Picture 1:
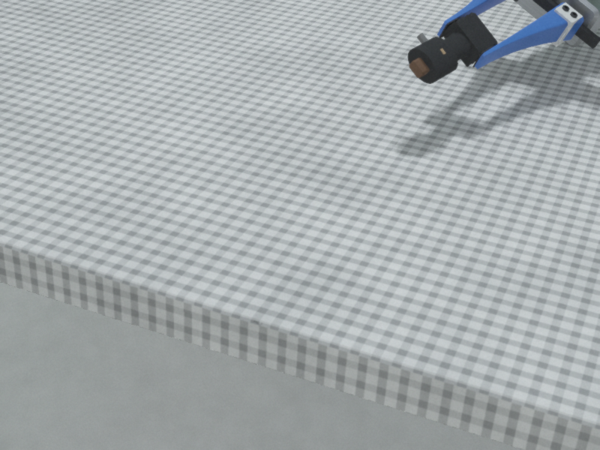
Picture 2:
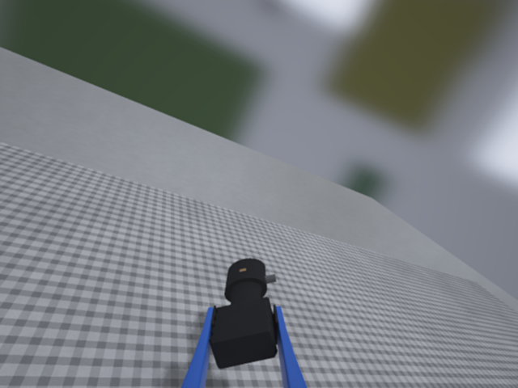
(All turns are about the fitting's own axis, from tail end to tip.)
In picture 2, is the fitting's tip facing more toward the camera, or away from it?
Away
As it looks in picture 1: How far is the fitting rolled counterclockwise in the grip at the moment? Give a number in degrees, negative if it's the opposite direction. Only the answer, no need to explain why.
-14
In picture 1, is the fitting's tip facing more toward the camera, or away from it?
Toward
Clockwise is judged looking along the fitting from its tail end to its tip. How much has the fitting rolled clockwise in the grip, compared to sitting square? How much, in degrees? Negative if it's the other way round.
-14
